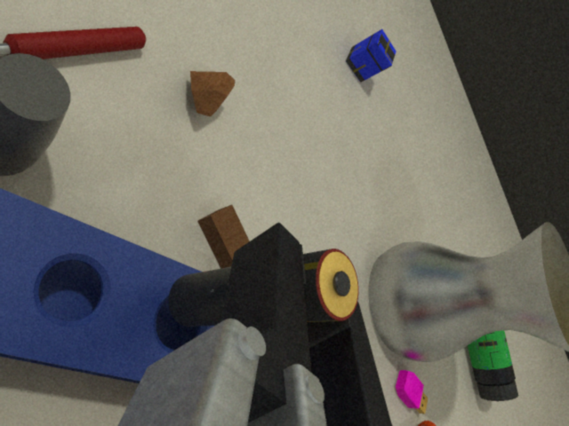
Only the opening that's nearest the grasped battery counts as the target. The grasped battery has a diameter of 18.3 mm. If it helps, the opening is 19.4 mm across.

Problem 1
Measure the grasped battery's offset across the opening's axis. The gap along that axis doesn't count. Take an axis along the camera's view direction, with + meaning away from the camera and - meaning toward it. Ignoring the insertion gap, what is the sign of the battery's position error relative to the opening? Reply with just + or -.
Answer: -
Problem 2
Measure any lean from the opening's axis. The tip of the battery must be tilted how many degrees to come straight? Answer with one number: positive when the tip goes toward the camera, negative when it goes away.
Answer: -2°
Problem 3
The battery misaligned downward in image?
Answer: No
